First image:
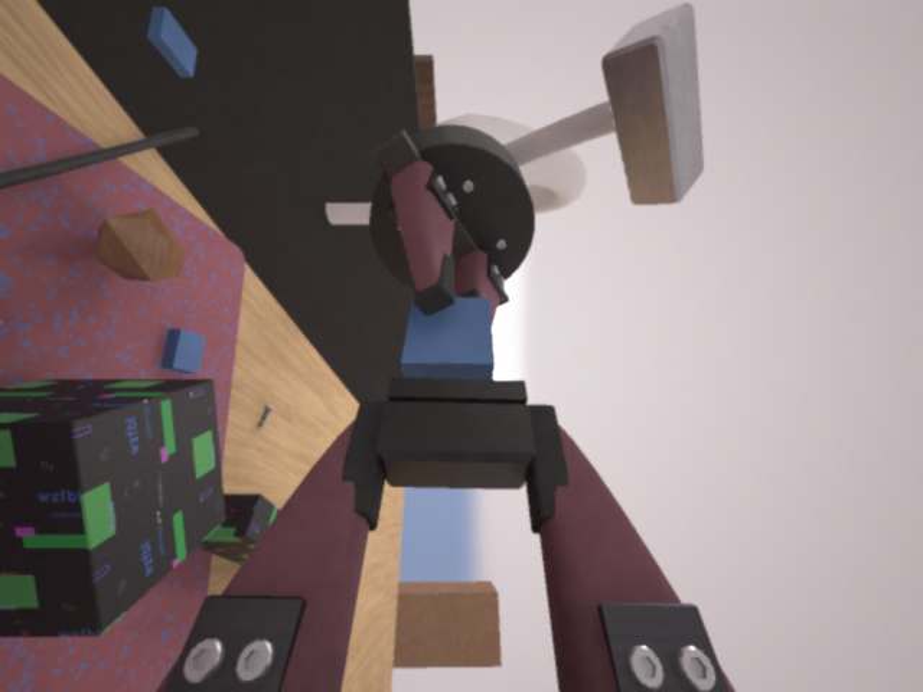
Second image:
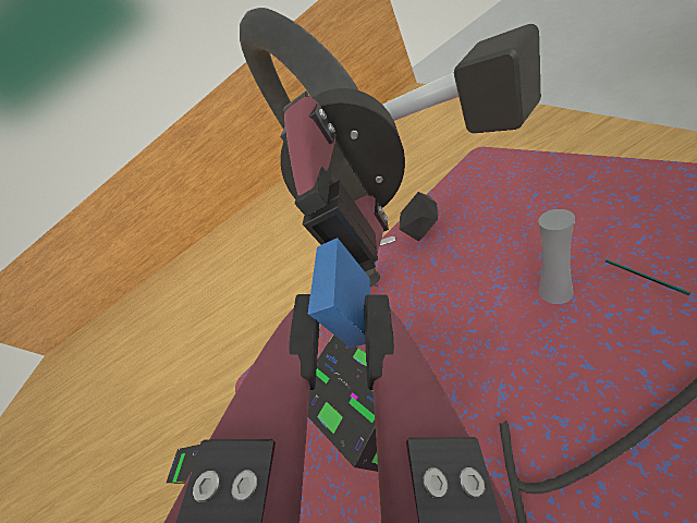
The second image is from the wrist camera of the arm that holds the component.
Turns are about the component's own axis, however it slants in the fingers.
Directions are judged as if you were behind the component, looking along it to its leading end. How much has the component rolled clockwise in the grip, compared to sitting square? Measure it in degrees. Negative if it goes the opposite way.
-31.5
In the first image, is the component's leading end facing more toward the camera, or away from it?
Toward
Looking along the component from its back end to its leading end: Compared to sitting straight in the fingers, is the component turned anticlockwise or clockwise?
Anticlockwise
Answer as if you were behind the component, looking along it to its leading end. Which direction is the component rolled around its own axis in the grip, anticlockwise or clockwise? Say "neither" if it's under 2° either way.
Anticlockwise
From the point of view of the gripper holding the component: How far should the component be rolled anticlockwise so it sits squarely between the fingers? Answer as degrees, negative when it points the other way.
-31.5
